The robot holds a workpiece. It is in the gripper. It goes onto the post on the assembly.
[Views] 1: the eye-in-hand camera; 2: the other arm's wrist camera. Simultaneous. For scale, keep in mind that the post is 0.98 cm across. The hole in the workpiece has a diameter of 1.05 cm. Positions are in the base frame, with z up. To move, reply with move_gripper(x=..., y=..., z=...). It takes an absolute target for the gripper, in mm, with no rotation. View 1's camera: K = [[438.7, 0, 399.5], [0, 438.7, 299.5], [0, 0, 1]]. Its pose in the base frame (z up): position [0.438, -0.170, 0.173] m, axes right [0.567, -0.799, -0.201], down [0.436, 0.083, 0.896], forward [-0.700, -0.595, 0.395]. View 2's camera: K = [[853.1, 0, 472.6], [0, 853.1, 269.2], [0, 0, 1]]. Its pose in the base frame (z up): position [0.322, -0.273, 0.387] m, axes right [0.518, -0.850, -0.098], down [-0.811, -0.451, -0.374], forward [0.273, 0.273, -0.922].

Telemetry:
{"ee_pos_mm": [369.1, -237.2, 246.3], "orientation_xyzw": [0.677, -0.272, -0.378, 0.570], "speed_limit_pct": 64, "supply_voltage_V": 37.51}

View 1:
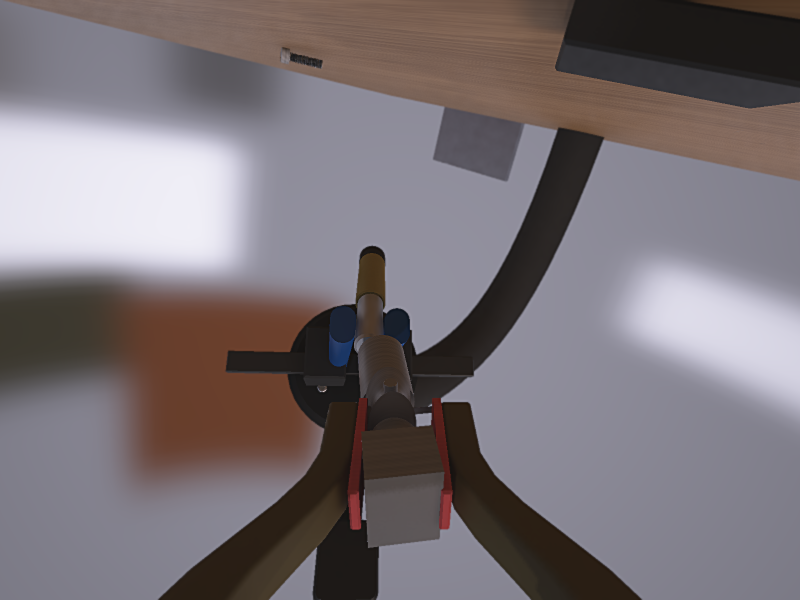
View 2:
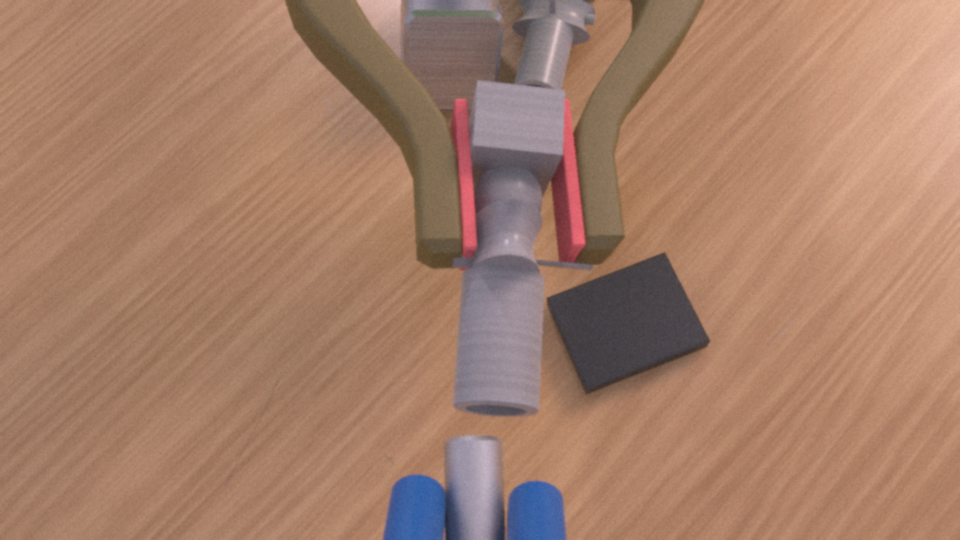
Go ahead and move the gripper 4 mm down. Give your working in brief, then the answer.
Now at [369.1, -237.2, 246.3]
Move by [0.0, 0.0, -4.0]
x: 369.1 + 0.0 = 369.1
y: -237.2 + 0.0 = -237.2
z: 246.3 - 4.0 = 242.3
So: move_gripper(x=369.1, y=-237.2, z=242.3)
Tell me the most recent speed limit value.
64%
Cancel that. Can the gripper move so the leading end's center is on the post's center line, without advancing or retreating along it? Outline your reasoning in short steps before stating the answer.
Now at [369.1, -237.2, 246.3]
Move by [-2.1, 3.2, 1.4]
x: 369.1 - 2.1 = 367.0
y: -237.2 + 3.2 = -234.0
z: 246.3 + 1.4 = 247.7
So: move_gripper(x=367.0, y=-234.0, z=247.7)
